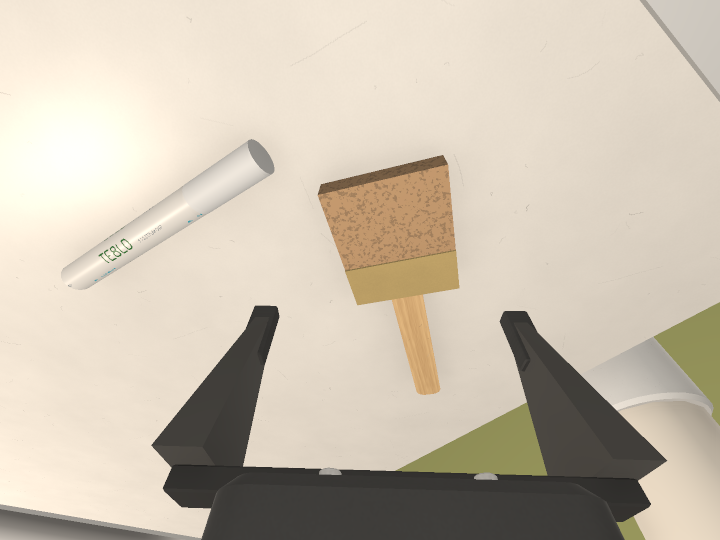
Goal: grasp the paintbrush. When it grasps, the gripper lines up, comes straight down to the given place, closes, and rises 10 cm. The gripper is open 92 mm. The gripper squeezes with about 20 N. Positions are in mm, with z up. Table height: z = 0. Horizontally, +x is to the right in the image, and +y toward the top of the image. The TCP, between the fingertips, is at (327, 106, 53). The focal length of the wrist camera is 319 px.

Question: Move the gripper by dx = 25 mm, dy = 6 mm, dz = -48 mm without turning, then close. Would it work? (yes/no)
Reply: no

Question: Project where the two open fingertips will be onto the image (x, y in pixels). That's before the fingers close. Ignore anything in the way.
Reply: (344, 237) and (522, 240)

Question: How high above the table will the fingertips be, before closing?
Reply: 5 mm
